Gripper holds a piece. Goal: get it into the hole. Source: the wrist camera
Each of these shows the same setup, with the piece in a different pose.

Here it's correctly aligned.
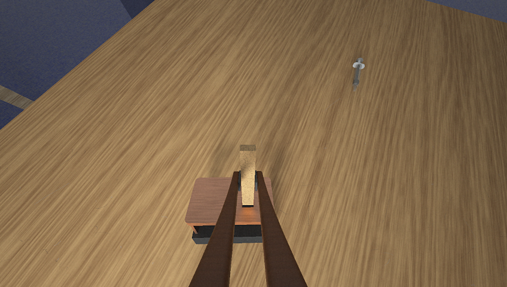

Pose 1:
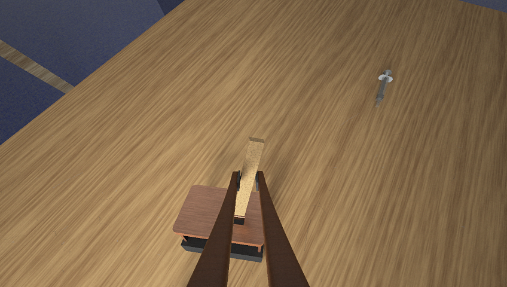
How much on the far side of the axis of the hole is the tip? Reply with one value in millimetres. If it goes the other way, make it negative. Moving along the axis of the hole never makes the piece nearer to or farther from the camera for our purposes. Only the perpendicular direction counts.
3
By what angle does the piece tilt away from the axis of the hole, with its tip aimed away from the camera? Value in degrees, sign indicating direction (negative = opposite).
-14
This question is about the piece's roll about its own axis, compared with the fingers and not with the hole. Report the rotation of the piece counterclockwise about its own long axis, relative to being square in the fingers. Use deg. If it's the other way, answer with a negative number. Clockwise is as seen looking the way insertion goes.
2
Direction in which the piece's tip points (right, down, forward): [-0.21, 0.87, 0.44]

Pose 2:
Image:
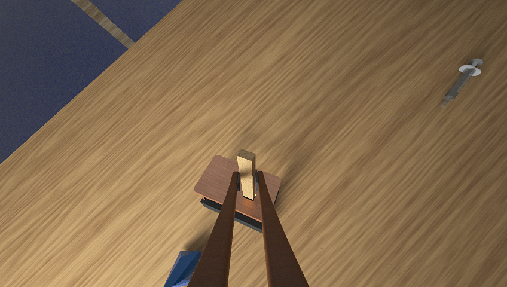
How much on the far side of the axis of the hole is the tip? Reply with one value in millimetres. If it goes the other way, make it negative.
0
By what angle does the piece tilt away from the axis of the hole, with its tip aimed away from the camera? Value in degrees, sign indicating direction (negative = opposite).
0
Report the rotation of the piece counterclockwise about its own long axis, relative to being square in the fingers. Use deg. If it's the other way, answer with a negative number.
-23
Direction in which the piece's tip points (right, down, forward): [0.00, 0.61, 0.79]

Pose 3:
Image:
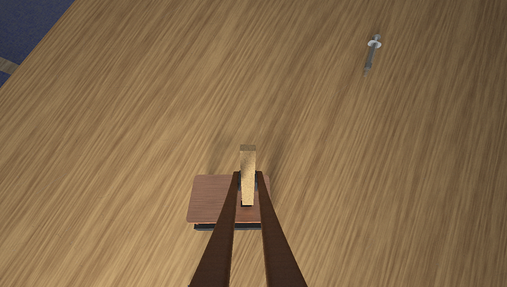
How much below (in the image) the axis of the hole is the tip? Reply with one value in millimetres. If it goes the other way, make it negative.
1
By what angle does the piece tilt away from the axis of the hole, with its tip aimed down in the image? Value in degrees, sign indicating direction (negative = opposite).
13
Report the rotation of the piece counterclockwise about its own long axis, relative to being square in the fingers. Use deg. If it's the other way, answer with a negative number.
-1
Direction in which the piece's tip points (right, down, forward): [-0.02, 0.74, 0.68]

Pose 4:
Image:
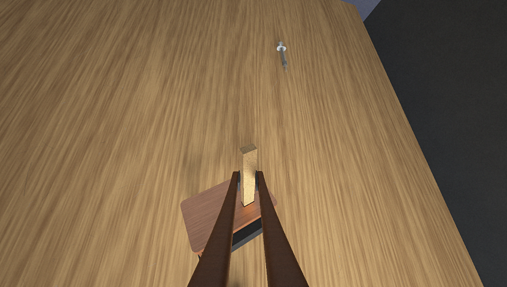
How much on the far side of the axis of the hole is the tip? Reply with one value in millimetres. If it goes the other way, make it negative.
0
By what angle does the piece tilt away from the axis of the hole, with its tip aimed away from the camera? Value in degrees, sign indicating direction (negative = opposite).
0
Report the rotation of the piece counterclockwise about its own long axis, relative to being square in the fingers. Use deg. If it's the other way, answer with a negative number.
29
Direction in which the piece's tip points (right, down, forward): [-0.03, 0.72, 0.69]

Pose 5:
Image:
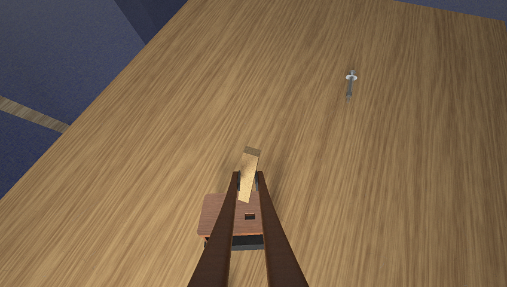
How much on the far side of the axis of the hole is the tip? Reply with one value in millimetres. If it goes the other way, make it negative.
2
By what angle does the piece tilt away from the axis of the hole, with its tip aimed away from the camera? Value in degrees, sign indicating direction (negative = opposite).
7
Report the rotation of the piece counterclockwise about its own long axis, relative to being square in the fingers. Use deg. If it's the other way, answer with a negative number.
-18
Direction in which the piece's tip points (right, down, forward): [-0.11, 0.67, 0.73]

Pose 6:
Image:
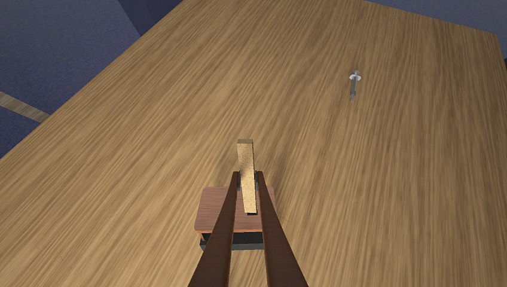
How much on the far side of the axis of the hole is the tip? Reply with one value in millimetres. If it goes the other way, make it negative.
-9
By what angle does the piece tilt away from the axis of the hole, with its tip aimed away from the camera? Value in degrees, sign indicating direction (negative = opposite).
-9
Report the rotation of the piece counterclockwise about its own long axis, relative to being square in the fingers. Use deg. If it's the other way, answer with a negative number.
-6
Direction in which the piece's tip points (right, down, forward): [0.04, 0.85, 0.52]

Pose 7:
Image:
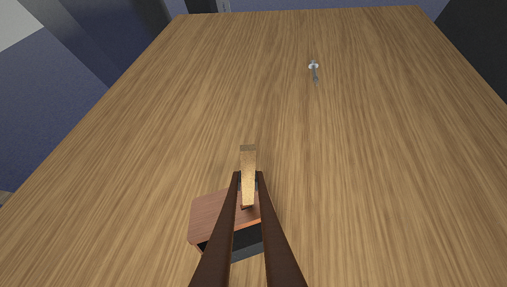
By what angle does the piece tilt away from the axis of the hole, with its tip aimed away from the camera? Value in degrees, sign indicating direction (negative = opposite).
14
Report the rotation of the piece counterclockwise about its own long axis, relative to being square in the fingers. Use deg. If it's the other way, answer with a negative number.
5
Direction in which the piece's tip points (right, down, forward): [-0.02, 0.74, 0.68]
